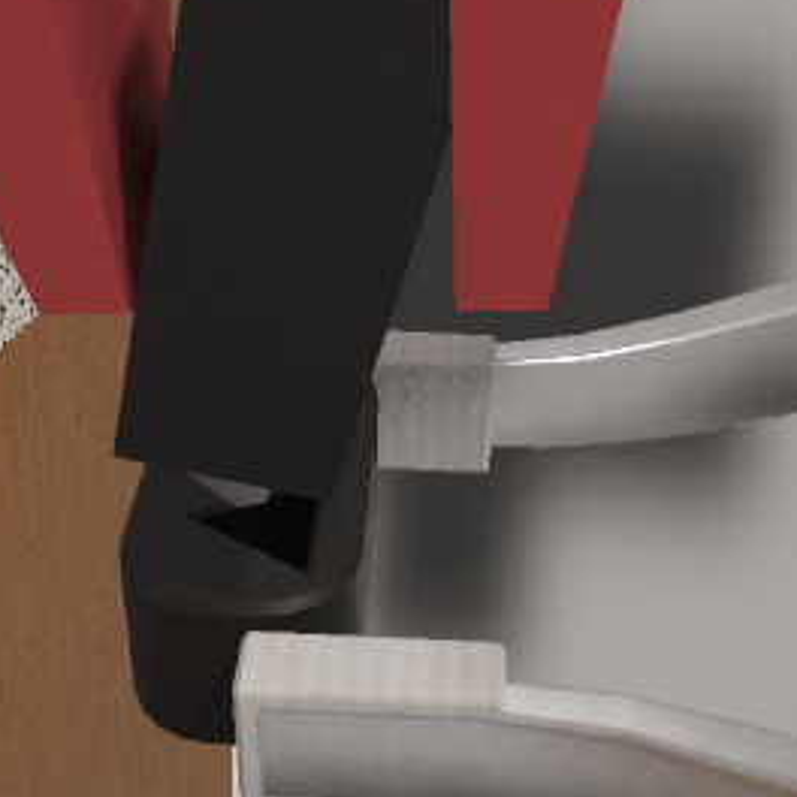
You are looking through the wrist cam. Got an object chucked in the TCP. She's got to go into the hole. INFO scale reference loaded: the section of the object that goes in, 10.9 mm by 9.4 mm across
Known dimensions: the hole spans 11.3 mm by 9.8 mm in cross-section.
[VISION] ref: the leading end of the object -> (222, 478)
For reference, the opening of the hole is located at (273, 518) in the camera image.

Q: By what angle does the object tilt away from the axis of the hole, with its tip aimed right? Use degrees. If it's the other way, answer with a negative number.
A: -11
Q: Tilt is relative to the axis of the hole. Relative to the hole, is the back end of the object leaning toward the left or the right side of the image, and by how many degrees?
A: Toward the right side, 11 degrees
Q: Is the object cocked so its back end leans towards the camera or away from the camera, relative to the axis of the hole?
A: Towards
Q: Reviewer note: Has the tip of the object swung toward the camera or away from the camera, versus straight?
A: The tip has swung 10° away from the camera.
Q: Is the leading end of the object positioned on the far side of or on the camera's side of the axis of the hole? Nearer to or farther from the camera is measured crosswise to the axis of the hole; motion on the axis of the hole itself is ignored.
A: Camera's side
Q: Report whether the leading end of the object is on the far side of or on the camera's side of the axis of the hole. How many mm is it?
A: Camera's side, 9.0 mm
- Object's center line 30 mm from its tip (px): (303, 135)
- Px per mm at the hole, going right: 12.1
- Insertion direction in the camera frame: [-0.05, 0.82, 0.58]
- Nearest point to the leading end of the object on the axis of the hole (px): (270, 402)
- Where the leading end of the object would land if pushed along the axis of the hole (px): (229, 598)
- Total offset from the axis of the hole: 9.8 mm
